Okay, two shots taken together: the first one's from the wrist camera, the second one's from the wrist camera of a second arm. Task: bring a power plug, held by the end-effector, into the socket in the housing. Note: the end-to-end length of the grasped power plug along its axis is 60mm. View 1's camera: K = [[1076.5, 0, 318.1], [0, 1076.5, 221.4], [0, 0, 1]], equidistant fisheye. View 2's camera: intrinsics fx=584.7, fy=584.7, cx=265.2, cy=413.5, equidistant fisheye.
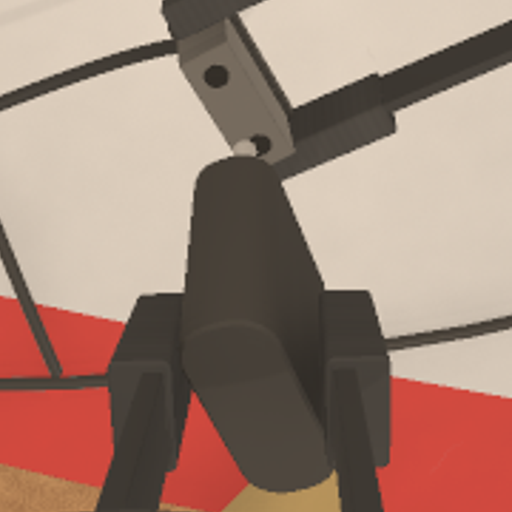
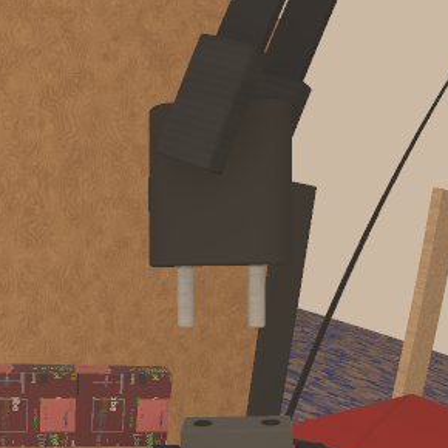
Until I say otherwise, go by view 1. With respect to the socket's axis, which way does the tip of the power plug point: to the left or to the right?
Right
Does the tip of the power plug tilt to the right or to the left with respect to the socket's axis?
Right
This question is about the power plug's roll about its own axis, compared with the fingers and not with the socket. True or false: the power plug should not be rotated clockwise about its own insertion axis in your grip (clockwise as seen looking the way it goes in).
False
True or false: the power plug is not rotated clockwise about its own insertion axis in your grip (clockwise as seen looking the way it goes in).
True
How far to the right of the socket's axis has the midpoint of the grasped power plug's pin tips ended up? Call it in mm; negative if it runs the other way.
2
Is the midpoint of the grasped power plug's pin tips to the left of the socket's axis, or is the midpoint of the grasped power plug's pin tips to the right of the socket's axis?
Right
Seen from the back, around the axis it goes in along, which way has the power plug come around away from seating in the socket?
Clockwise
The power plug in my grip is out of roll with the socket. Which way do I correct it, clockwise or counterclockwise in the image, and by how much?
Counterclockwise, by 8°.
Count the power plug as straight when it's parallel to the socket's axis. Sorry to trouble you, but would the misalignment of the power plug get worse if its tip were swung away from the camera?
No
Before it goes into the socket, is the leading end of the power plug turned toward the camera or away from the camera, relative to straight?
toward
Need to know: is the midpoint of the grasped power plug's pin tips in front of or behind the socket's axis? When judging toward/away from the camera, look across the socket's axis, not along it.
Behind
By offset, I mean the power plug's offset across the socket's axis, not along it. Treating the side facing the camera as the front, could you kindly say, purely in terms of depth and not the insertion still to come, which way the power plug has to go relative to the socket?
Toward the front
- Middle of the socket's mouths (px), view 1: (238, 111)
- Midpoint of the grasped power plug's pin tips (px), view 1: (262, 189)
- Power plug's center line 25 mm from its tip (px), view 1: (261, 270)
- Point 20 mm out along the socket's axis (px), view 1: (245, 158)
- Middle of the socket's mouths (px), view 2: (236, 422)
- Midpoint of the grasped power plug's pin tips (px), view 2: (220, 327)
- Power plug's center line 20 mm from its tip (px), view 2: (220, 251)
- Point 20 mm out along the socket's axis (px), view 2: (234, 352)
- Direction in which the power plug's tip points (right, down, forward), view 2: [0.00, 0.97, 0.23]
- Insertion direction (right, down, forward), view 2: [0.01, 0.94, 0.33]
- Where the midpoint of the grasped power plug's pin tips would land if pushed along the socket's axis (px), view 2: (223, 424)
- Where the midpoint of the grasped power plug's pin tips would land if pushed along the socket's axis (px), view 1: (251, 121)
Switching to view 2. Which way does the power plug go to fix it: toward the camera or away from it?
Away from the camera, 1 mm.
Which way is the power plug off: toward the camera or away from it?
Toward the camera, 1 mm.
